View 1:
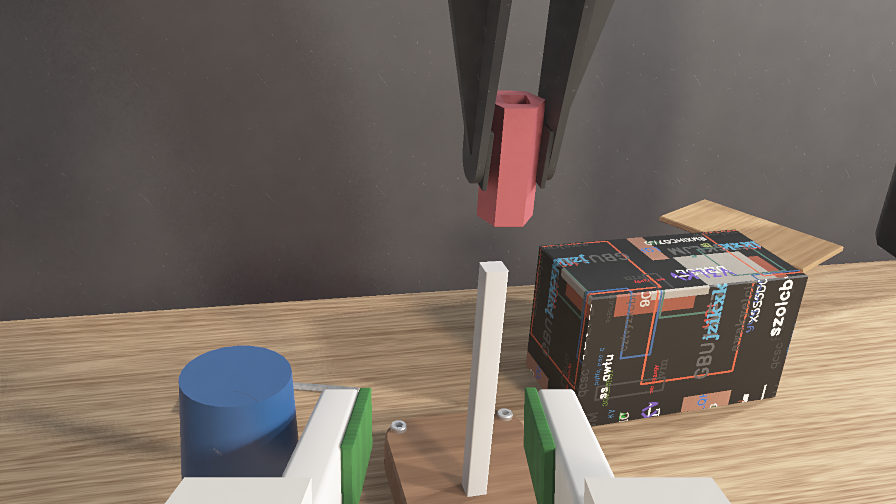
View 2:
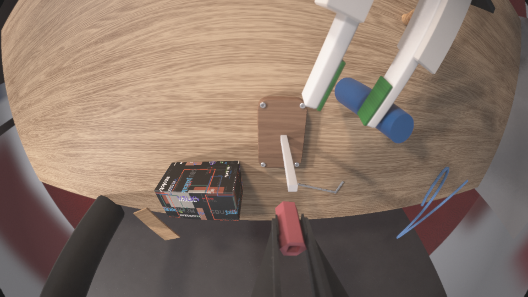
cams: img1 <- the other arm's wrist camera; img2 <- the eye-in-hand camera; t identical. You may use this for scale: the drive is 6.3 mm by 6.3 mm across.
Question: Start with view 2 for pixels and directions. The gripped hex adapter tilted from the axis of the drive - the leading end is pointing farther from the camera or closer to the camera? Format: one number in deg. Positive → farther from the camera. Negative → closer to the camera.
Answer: 4
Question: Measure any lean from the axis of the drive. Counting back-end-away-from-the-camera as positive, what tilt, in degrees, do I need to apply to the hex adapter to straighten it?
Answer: 4 degrees
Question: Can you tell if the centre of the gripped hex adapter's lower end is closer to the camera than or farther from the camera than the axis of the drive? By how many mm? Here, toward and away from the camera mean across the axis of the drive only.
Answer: 7.7 mm farther
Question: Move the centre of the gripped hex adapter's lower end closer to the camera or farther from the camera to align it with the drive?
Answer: Closer
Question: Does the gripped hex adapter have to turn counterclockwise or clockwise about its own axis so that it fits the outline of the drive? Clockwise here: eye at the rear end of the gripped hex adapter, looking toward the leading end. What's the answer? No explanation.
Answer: Counterclockwise
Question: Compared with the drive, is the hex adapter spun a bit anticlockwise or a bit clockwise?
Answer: clockwise
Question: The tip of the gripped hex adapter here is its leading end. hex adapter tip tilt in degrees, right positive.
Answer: -3
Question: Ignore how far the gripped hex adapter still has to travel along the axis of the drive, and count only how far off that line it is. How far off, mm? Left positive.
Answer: 6.5 mm
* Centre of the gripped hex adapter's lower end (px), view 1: (504, 215)
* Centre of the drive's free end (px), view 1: (493, 266)
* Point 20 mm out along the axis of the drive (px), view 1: (500, 197)
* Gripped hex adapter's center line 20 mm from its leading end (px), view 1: (511, 148)
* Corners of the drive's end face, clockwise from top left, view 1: (479, 262), (501, 260), (508, 271), (486, 272)
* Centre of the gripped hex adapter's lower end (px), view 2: (286, 208)
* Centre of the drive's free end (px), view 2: (293, 188)
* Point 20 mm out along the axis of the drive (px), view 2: (296, 210)
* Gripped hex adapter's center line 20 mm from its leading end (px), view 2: (290, 231)
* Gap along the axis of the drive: 10.9 mm
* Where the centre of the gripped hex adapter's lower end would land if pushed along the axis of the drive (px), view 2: (285, 197)
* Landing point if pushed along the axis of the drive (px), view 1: (501, 252)
